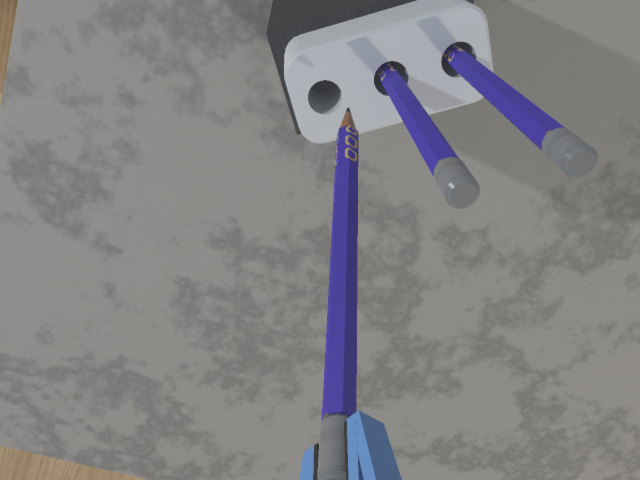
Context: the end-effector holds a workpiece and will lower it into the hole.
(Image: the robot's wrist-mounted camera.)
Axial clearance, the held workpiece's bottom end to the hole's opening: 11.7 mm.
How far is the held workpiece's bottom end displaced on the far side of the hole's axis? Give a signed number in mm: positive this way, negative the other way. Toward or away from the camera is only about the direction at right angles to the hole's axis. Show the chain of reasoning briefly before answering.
Leading end at (348, 108), hole at (324, 97)
Gap along the axis ≈ 11.7 mm
Pushed straight in, it lands at (345, 99)
Its miss has a component of 7.1 px to the far side
Scale that way ≈ 2.61 px/mm
Offset = 7.1 / 2.61 = 2.7 mm
Answer: 2.7

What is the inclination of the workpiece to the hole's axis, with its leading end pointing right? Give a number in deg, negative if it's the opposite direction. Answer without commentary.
9

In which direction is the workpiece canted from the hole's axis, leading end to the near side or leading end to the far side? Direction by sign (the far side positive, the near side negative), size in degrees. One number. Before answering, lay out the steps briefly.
Leading end at (348, 108)
50 mm back along its center line: (345, 198)
If it were straight, that would be at (363, 158)
The difference has a component of 37.2 px to the far side
At about 3.13 px/mm, that's 37.2 / 3.13 = 11.9 mm
Its rear end leans asin(11.9 / 50) = 14° that way, so its leading end points to the near side
Answer: -14

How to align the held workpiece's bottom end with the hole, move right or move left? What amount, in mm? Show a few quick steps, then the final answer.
Leading end at (348, 108), hole at (324, 97)
Gap along the axis ≈ 11.7 mm
Pushed straight in, it lands at (345, 99)
Its miss has a component of 19.6 px right
Scale that way ≈ 2.65 px/mm
Offset = 19.6 / 2.65 = 7.4 mm
Answer: 7.4 mm left

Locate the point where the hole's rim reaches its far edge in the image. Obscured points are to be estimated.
(329, 113)

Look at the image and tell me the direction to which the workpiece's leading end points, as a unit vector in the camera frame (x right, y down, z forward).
[0.05, -0.70, 0.71]

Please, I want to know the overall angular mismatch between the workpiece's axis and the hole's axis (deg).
17
